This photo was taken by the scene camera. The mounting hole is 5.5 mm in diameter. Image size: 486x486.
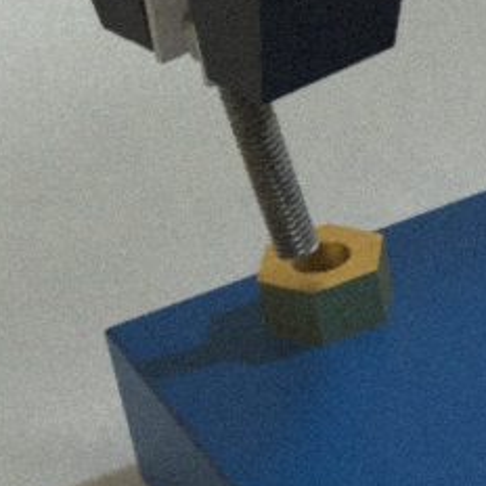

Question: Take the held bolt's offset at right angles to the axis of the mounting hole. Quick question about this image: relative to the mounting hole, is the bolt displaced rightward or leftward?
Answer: It's displaced leftward.

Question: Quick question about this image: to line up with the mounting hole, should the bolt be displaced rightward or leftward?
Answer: It should be displaced rightward.

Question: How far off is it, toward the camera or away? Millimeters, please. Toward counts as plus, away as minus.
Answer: +1.8 mm

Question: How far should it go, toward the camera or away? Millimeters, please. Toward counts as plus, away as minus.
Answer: -1.8 mm

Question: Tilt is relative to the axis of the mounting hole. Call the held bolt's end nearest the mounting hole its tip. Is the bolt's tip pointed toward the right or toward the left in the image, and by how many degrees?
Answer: Toward the right, 7°

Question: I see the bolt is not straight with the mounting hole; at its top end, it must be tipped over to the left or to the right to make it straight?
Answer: It must be tipped to the right.
